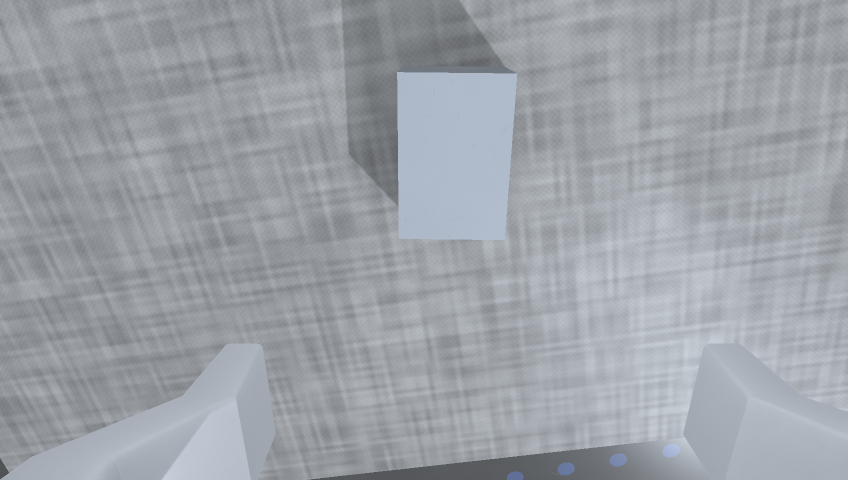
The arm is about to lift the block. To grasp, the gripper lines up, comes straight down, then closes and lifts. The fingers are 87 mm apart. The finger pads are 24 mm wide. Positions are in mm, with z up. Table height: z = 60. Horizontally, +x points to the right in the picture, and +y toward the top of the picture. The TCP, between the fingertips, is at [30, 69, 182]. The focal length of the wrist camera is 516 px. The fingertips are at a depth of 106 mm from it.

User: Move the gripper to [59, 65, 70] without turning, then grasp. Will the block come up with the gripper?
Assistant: No.

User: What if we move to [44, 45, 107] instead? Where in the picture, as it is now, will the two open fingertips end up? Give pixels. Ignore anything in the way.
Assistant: [376, 310] and [619, 310]
